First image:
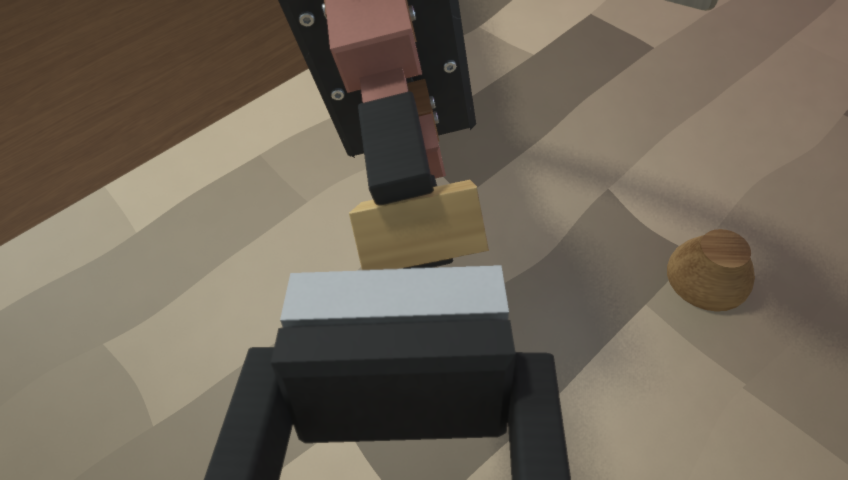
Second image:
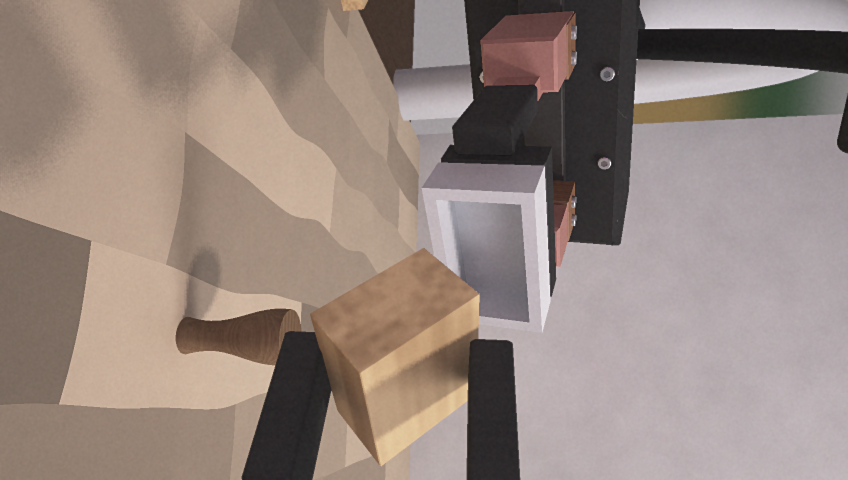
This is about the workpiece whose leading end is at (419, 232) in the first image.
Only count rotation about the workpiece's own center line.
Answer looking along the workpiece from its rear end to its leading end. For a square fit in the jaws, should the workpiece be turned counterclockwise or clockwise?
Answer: clockwise
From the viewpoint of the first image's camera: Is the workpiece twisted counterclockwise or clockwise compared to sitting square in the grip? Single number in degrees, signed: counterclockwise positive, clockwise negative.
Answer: -2.5
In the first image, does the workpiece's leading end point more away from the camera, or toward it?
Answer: toward
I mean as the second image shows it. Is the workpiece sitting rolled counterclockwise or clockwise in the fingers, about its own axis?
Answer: counterclockwise
